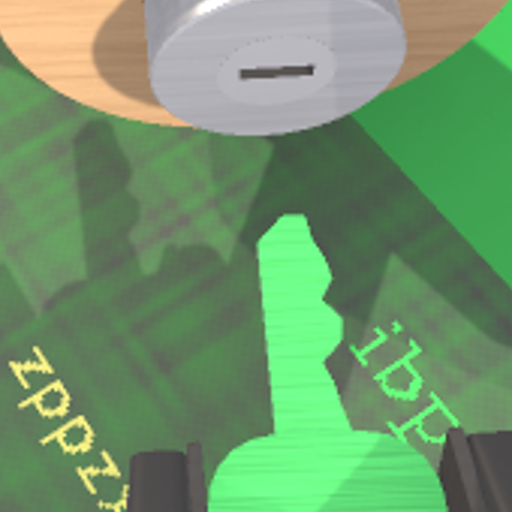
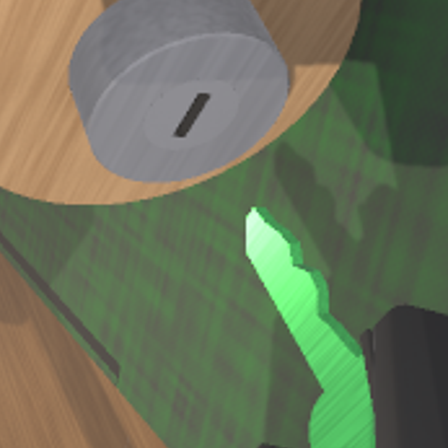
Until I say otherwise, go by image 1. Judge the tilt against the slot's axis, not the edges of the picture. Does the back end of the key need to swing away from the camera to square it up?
No
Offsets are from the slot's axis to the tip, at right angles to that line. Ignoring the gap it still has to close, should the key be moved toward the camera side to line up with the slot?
Yes
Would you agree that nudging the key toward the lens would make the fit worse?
No
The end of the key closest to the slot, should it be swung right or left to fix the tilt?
It should be swung left.
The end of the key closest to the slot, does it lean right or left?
It leans right.
